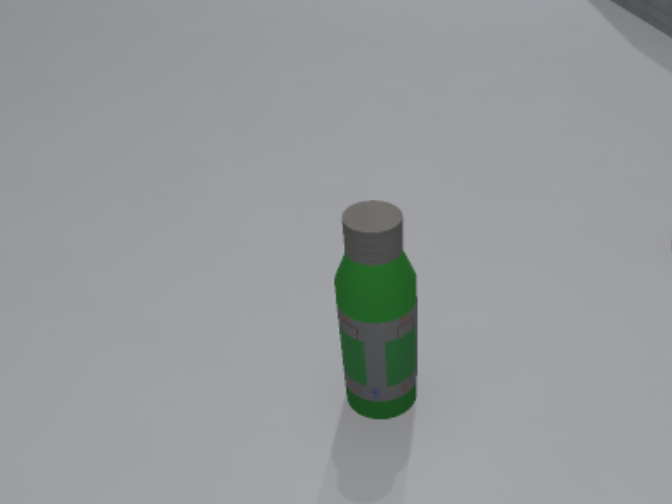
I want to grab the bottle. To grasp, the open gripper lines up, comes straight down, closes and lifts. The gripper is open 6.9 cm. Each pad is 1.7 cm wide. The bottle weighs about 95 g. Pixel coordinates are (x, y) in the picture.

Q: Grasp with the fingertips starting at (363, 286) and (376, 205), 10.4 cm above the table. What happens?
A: It's held firmly, and lifts cleanly.
